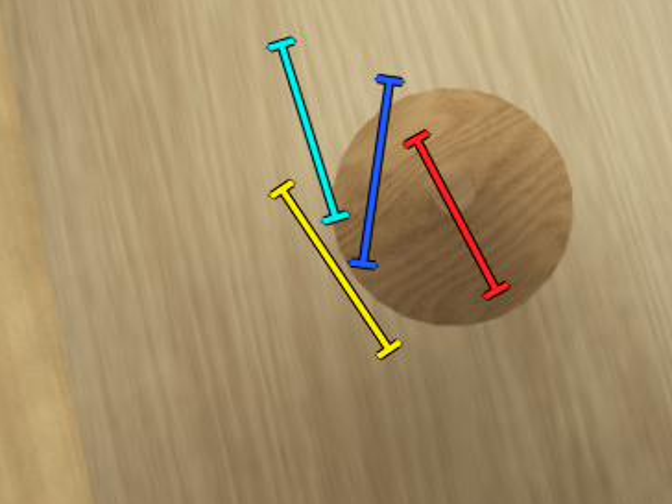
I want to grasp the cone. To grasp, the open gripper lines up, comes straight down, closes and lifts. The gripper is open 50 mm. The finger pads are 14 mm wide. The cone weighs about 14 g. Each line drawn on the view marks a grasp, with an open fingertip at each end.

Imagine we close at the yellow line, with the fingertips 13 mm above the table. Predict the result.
The fingers miss it, and close on air.
